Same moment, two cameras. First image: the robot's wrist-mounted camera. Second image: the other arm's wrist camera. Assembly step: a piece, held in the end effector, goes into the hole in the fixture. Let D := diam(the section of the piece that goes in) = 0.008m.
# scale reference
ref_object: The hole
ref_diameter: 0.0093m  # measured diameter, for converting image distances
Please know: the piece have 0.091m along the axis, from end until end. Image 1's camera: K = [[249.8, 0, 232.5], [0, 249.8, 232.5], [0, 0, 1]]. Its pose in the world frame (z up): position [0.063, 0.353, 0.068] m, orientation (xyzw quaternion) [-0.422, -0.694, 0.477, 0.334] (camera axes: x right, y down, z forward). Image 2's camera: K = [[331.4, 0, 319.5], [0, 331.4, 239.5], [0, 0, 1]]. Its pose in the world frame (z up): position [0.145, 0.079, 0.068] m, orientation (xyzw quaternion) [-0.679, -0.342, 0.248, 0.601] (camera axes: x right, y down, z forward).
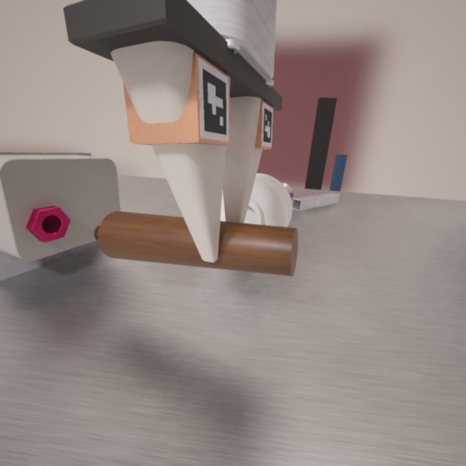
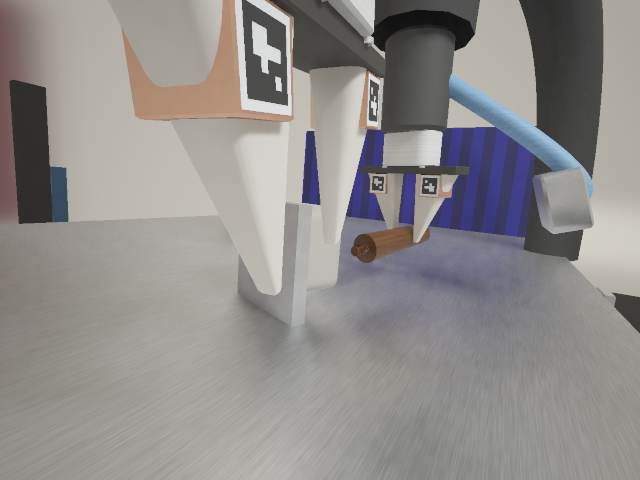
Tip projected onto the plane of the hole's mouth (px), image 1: (61, 222)
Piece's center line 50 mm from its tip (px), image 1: (191, 242)
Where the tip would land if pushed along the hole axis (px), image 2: (323, 254)
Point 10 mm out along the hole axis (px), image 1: (65, 228)
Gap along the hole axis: 28.9 mm

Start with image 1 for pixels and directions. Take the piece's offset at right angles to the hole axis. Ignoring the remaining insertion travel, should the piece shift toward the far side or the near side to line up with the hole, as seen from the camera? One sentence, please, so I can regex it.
It should shift toward the near side.
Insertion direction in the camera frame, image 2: [-0.76, 0.04, -0.65]
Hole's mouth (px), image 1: (52, 224)
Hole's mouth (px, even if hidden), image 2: (328, 255)
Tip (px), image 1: (100, 233)
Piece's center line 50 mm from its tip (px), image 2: (395, 240)
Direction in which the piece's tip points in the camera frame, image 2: [-0.73, 0.16, -0.67]
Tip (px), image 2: (354, 251)

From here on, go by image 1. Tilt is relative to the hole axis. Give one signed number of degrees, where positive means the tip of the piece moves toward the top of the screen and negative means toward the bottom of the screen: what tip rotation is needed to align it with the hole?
6.9

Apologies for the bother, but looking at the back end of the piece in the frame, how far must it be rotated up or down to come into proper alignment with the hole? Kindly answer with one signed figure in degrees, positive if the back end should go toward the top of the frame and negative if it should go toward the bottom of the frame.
-6.9°
